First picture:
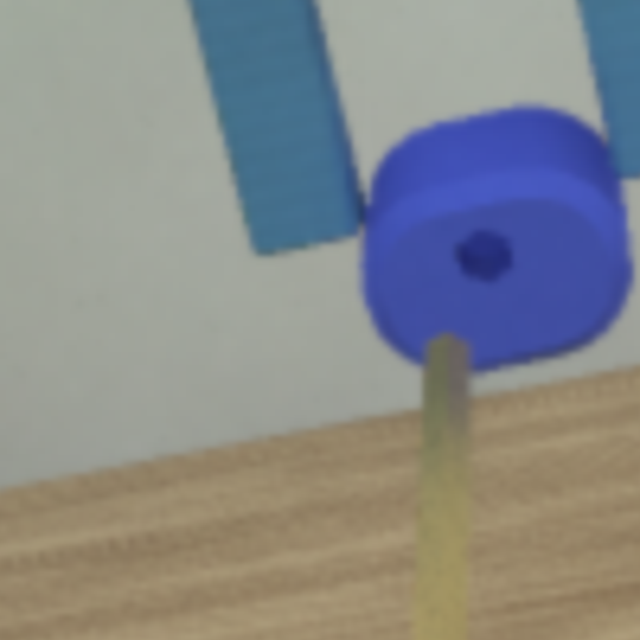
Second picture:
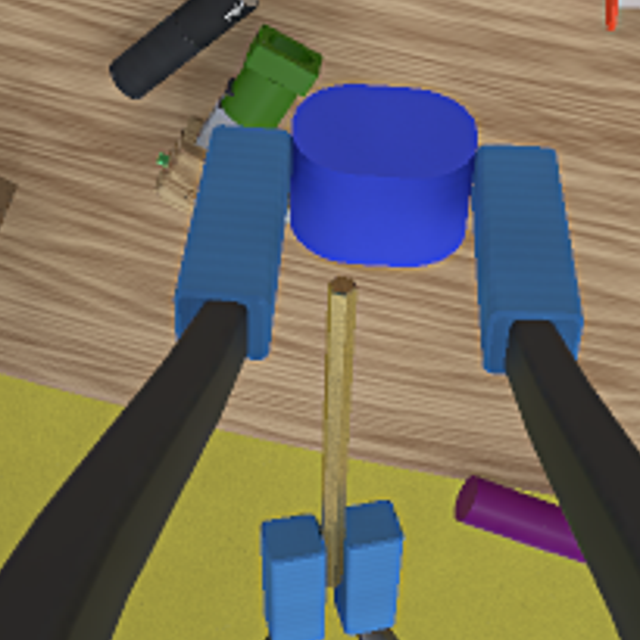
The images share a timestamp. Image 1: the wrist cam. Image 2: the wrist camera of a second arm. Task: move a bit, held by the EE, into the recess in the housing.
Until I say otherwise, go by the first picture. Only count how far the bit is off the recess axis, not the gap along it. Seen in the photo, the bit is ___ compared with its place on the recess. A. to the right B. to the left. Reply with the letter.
B
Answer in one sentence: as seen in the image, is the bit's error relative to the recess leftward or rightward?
Its error is leftward.
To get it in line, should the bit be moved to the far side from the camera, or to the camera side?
To the camera side, 3.4 mm.
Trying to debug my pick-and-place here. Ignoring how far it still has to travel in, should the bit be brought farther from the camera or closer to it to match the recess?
Closer
